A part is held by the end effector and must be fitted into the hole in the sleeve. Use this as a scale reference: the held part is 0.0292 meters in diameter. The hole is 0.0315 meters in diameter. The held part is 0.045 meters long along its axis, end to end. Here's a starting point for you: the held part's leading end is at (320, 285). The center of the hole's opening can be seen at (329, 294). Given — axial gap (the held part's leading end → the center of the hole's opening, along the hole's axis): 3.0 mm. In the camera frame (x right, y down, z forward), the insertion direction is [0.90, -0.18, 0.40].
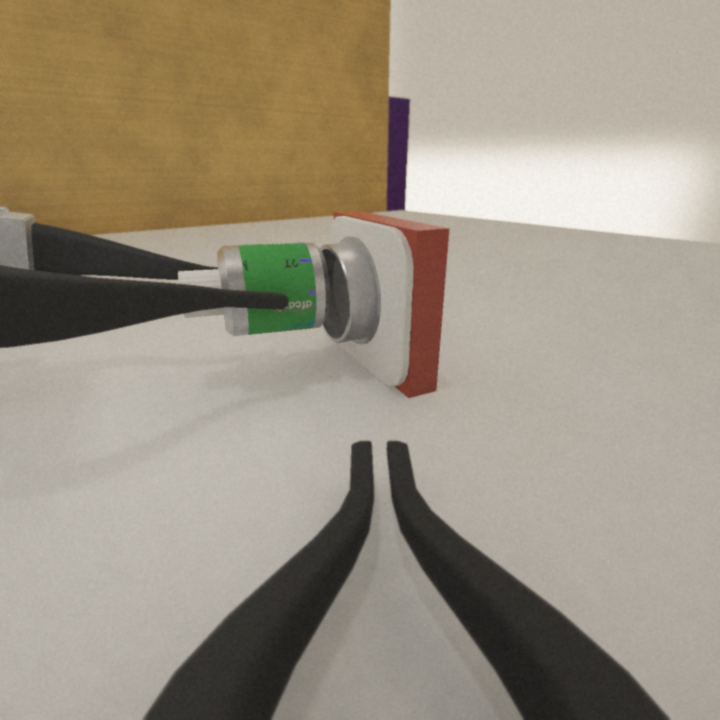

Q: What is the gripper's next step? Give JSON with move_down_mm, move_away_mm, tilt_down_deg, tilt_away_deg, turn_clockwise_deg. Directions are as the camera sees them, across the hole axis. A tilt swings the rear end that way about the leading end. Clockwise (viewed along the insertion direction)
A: {"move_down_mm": 3.6, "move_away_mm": -0.1, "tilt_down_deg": 3, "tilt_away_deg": -7, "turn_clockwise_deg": 0}
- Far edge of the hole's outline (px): (314, 296)
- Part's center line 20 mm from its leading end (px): (261, 289)
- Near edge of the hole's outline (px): (347, 293)
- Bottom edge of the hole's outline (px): (335, 338)
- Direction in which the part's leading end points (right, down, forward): [0.94, -0.12, 0.31]
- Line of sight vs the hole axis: 69 degrees
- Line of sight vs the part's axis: 76 degrees
